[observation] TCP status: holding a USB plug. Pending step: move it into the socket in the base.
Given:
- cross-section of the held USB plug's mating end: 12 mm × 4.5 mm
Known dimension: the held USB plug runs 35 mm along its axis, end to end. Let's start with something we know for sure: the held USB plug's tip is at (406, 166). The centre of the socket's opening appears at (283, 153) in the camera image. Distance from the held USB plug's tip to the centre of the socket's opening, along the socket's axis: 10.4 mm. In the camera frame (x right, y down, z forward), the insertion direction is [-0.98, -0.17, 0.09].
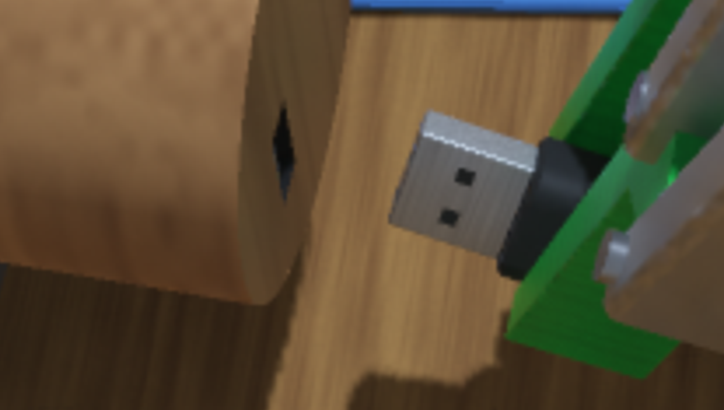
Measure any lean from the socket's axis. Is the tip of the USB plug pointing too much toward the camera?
Yes
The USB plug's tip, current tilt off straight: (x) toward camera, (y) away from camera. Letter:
x
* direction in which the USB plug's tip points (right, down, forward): [-0.94, -0.31, -0.12]
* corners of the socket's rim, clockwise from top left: (283, 97), (295, 161), (284, 206), (271, 144)
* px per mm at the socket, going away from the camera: 1.9
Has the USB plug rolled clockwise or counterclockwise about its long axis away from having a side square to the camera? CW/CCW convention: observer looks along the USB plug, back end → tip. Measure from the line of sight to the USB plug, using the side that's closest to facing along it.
counterclockwise
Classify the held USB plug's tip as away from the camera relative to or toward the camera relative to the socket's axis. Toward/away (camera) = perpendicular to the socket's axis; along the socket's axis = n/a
away
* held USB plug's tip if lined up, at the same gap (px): (388, 170)
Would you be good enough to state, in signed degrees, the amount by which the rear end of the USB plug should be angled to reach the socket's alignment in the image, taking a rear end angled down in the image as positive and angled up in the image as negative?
-9°
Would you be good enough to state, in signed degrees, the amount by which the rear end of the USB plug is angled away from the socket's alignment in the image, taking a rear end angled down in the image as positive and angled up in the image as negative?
+9°
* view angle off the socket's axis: 79°
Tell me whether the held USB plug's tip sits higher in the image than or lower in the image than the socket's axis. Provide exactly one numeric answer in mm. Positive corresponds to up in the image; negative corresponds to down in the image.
0.6
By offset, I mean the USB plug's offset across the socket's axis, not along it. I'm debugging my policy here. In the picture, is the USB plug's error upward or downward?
Upward
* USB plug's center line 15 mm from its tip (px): (546, 214)
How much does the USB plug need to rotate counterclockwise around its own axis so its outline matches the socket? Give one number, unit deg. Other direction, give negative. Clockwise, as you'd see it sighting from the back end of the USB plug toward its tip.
28
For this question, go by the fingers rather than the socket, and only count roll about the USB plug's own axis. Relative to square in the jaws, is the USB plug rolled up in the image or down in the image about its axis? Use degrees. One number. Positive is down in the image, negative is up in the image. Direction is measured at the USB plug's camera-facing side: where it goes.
-28
